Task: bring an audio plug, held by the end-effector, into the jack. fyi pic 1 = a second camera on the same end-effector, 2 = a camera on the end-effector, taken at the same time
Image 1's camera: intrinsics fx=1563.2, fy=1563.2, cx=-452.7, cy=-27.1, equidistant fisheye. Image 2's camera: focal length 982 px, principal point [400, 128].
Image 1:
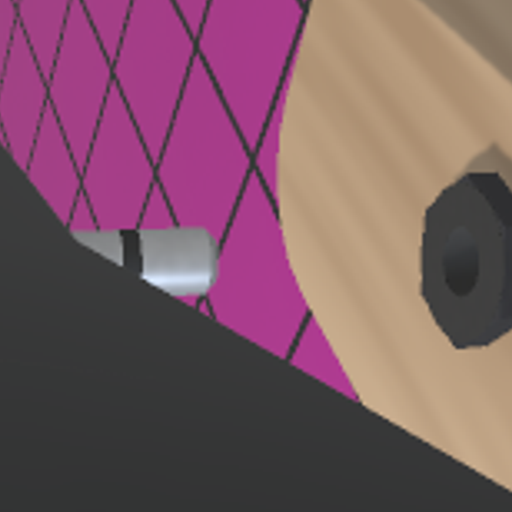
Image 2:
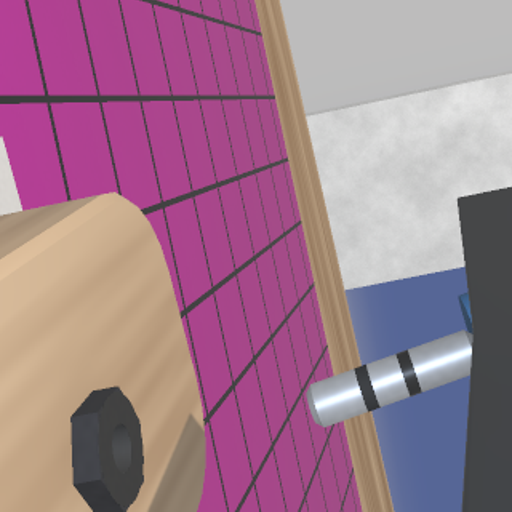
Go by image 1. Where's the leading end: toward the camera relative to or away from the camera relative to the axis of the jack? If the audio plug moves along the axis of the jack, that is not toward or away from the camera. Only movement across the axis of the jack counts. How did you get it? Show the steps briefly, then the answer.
Image 1: leading end at [212, 260], jack at [461, 262]
Image 2: leading end at [311, 407], jack at [121, 448]
Let g be the gap along the axis, d the offset away from image 1's camera, and s the offset downward in image 1
s ≈ -1.0 mm
In image 1 it looks 13.2 mm out along the axis: 0.84 g + 0.55 d = 13.2
In image 2 it looks -0.4 mm across the axis (down is positive): -0.89 d - 0.45 s = -0.4
Solving: g = 15.1 mm, d = 1.0 mm
So: away
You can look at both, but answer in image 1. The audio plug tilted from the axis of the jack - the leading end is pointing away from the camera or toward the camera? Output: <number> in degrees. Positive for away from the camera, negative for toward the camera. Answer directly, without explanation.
-10
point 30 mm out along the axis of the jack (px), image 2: [495, 378]
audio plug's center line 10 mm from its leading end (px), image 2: [430, 365]
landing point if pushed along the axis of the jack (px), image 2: [127, 442]
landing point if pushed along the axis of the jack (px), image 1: [452, 245]
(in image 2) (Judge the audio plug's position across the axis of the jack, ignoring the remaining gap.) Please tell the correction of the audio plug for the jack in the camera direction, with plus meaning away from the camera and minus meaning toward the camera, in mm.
-1.3 mm
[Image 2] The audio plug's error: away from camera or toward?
Away from the camera.
